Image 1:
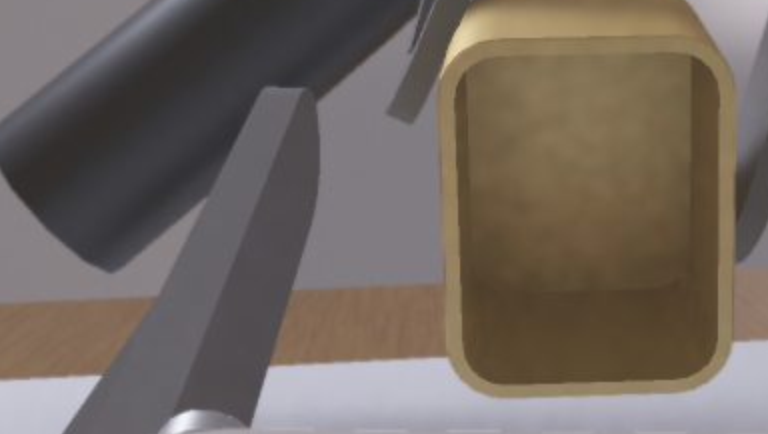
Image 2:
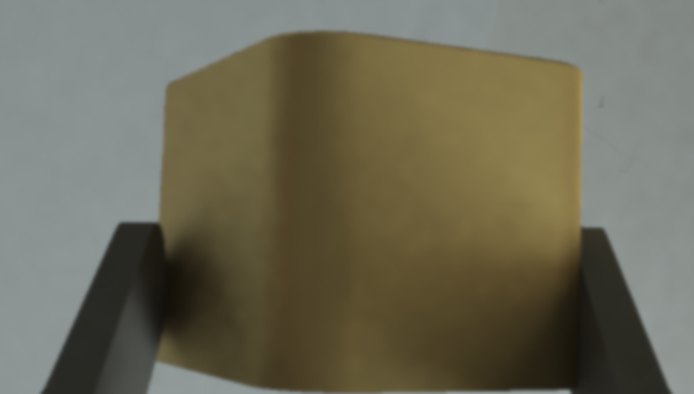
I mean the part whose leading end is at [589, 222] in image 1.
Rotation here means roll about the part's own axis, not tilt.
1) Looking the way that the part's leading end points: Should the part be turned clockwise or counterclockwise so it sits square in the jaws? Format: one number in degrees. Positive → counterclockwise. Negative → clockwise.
27
